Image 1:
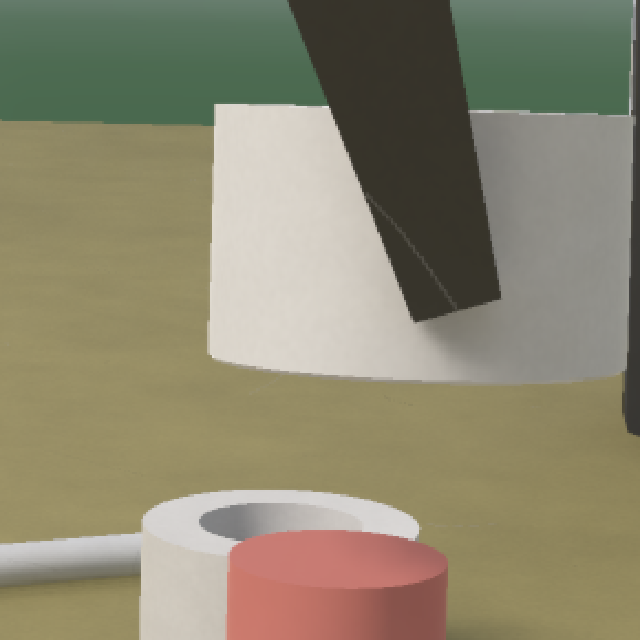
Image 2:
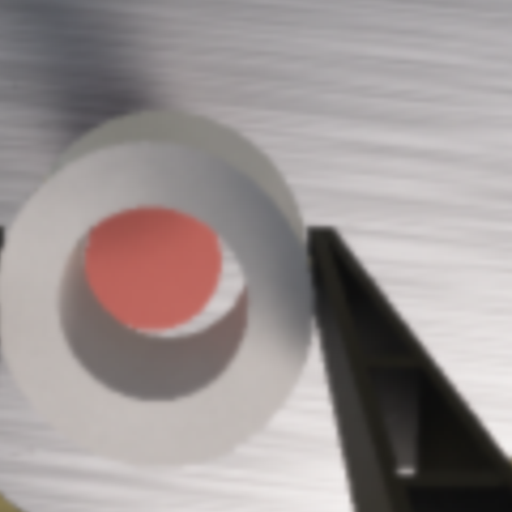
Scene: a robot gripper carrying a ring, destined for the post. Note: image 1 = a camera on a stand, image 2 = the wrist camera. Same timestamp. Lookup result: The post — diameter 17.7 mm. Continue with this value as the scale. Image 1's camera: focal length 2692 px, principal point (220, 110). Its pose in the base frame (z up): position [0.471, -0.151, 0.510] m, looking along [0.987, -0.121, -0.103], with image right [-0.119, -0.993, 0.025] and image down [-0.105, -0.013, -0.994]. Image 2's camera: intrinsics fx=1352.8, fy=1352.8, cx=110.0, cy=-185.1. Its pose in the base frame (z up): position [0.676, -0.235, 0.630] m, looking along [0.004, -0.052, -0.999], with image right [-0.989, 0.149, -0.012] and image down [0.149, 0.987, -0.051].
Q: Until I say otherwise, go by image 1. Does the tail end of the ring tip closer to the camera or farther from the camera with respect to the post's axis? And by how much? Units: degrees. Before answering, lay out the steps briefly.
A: If it were straight, the ring would be seen about 79° from end-on
It's seen about 84° from end-on
Its tail end leans 84 - 79 = 5° farther from the camera, so its leading end points closer to the camera
Final answer: 5 degrees farther

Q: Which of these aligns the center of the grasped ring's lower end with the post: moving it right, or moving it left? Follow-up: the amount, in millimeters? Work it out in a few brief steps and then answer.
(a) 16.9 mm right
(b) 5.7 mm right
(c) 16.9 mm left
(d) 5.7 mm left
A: Leading end at (416, 362), post at (338, 557)
Gap along the axis ≈ 16.4 mm
Pushed straight on, it lands at (409, 563)
Its miss has a component of 71.6 px right
Scale that way ≈ 12.51 px/mm
Offset = 71.6 / 12.51 = 5.7 mm
Final answer: d
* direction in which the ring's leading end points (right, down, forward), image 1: [-0.03, 1.00, 0.01]
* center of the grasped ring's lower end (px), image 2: (165, 251)
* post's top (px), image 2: (153, 261)
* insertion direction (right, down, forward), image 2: [0.01, 0.05, 1.00]
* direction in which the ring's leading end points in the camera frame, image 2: [0.11, 0.05, 0.99]
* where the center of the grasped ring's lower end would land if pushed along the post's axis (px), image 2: (161, 217)
